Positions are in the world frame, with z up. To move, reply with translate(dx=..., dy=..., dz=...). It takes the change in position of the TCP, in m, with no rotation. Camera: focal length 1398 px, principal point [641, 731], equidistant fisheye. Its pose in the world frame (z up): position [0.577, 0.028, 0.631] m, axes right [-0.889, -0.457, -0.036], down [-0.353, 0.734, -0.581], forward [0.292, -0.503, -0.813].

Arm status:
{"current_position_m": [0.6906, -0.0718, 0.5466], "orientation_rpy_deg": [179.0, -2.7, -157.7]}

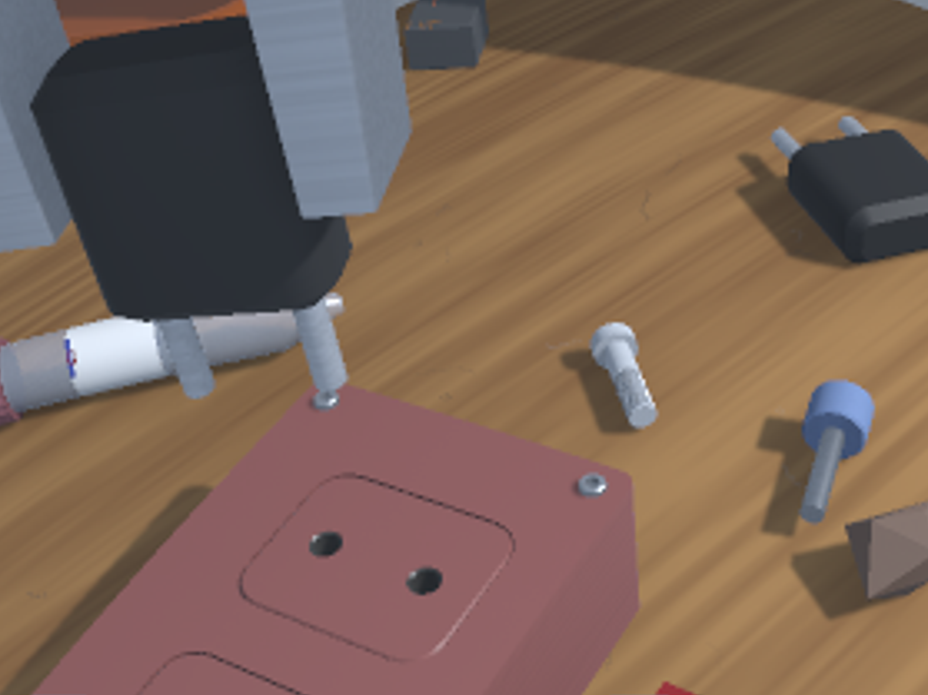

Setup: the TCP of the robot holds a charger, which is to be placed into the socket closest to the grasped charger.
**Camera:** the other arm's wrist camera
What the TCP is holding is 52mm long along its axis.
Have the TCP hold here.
translate(dx=0.0000, dy=0.0000, dz=0.0000)

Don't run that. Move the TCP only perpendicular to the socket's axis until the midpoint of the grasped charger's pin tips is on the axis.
translate(dx=-0.0037, dy=-0.0079, dz=0.0000)

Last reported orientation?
[179.0, -2.7, -157.7]
